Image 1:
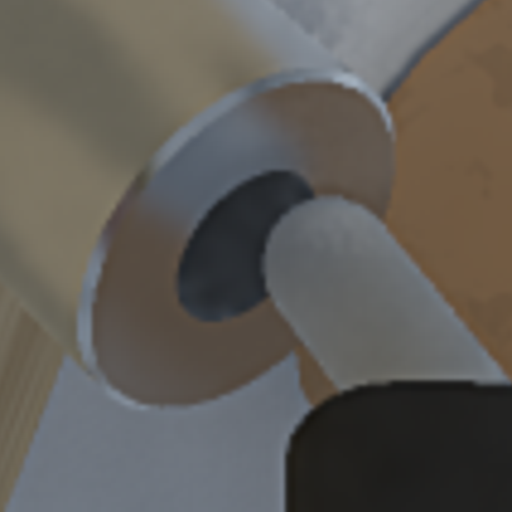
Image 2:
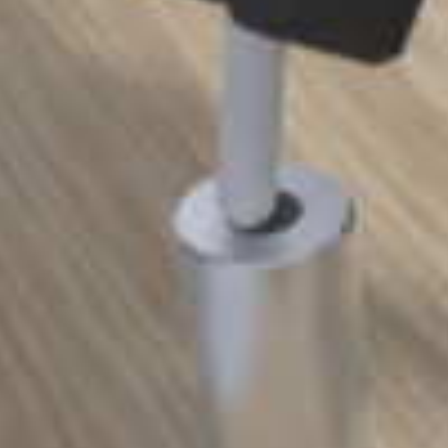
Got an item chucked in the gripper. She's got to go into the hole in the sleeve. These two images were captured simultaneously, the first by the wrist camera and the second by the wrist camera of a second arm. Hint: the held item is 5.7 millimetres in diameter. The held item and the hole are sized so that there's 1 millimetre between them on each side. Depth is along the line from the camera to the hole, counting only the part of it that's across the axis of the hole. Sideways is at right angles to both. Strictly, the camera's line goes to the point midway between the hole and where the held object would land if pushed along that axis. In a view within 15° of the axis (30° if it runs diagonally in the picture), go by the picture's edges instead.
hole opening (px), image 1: [247, 246]
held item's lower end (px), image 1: [298, 225]
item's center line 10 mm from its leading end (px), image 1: [414, 373]
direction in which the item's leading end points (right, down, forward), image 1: [-0.43, -0.43, 0.79]
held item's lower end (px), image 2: [244, 222]
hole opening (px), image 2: [263, 211]
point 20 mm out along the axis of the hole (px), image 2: [246, 33]
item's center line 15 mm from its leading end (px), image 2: [252, 80]
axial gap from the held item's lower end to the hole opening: 0.2 mm
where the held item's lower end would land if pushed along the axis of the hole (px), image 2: [244, 224]
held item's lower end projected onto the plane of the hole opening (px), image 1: [295, 222]
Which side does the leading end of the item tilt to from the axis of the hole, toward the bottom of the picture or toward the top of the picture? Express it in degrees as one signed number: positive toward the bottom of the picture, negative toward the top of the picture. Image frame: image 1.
-7
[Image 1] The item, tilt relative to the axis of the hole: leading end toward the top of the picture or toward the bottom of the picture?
up
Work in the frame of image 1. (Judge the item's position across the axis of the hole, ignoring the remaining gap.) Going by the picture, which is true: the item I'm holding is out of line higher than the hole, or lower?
higher
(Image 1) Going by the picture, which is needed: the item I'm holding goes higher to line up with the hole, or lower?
lower
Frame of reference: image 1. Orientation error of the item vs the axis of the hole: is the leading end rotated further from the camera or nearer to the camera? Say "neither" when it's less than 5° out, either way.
further
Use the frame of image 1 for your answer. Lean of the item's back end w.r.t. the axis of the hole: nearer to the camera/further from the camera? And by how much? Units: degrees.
nearer, 7°
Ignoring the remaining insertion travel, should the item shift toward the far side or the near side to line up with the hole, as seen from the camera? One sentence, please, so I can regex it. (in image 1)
It should shift toward the near side.
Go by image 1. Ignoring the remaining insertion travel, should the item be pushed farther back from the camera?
No.
